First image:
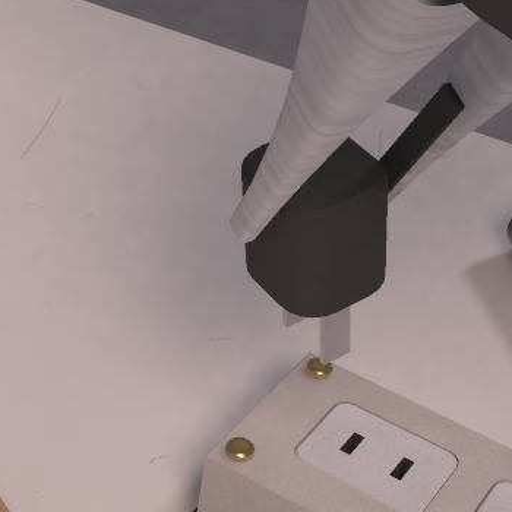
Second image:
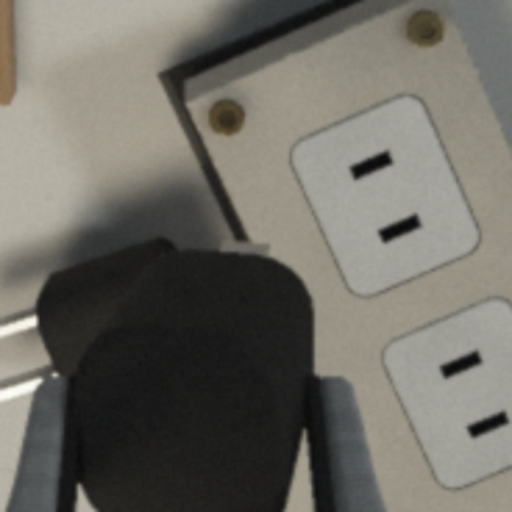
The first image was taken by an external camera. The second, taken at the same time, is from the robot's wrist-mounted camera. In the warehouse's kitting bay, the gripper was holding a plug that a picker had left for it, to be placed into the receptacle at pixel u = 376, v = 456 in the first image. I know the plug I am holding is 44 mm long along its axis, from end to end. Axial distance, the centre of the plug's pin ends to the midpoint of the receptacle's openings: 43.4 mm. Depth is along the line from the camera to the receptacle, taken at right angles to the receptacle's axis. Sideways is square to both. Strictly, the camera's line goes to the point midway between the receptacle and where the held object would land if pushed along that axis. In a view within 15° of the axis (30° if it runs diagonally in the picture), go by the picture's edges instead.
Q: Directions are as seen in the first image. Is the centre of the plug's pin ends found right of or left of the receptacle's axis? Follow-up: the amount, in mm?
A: 18 mm left

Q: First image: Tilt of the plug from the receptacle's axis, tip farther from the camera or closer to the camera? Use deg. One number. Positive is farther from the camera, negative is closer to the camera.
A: 9

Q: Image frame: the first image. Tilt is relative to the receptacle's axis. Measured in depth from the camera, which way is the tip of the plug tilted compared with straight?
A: Away from the camera

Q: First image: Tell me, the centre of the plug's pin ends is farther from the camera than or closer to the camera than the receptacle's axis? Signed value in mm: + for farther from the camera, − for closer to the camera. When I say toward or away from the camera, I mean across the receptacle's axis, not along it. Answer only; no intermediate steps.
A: -20

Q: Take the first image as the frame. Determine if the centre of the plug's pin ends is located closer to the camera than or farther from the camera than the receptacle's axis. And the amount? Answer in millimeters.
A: 20 mm closer

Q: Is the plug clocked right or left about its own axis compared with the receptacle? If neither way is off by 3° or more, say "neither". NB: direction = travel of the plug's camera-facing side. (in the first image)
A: left

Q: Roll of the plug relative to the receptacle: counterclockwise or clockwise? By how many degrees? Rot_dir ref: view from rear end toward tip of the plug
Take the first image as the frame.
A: 25° clockwise

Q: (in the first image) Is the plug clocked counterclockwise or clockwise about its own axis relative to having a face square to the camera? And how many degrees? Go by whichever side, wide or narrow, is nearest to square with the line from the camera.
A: 35° counterclockwise

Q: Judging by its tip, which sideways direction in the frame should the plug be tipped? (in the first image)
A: Left

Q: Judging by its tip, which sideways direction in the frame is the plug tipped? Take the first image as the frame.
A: Right
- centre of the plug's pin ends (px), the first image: (316, 338)
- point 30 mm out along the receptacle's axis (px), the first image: (401, 352)
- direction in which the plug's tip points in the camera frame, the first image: [0.08, 0.79, 0.61]
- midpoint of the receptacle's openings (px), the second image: (385, 197)
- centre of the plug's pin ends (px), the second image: (246, 290)
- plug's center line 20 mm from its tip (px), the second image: (221, 347)
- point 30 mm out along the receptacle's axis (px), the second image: (420, 250)
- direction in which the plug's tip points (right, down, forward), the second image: [0.21, -0.16, 0.96]
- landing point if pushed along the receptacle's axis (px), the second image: (233, 205)
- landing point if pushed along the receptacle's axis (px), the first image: (285, 496)
